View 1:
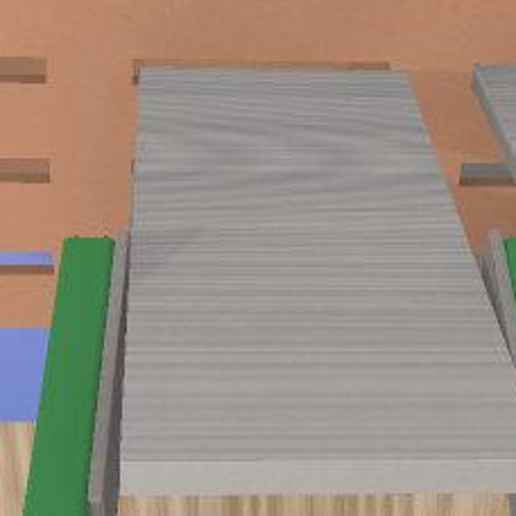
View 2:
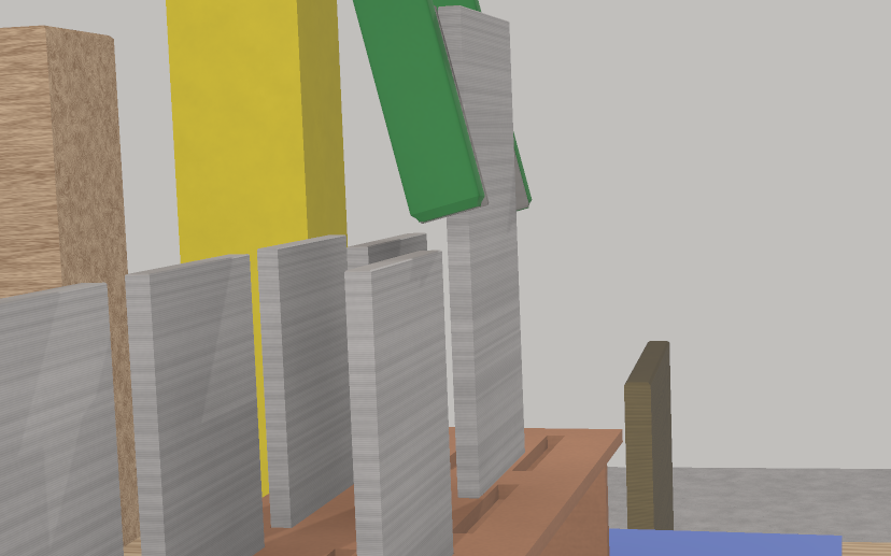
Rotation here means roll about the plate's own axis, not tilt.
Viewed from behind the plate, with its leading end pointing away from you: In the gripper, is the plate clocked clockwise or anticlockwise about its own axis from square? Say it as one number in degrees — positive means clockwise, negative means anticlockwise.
2
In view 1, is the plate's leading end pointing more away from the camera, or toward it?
away
